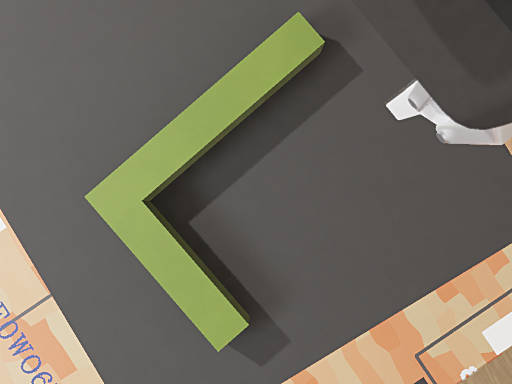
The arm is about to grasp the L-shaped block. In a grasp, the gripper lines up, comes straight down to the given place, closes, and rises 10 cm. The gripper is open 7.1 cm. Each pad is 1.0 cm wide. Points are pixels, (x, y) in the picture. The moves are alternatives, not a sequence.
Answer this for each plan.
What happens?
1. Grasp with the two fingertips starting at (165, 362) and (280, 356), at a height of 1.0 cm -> The fingers miss it, and close on air.
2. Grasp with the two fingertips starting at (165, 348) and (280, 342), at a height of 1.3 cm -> A finger catches its edge, and pushes it aside.
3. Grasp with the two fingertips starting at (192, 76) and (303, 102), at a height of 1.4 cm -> It swings in the fingers, since they grip too far from its center of mass.
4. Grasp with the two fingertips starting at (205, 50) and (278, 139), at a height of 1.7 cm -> It's held firmly, and lifts cleanly.
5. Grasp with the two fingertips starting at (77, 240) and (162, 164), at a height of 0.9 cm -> A finger hits the L-shaped block on the way in.
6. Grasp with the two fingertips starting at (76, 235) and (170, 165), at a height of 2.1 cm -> A finger hits the L-shaped block on the way in.
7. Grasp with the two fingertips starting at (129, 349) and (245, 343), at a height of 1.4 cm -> A finger catches its edge, and pushes it aside.
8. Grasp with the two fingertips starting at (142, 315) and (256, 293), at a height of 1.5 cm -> It swings in the fingers, since they grip too far from its center of mass.
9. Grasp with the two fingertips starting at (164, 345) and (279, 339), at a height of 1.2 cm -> It slips out as the fingers close.
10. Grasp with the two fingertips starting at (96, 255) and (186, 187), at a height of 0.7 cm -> It's held firmly, and lifts cleanly.
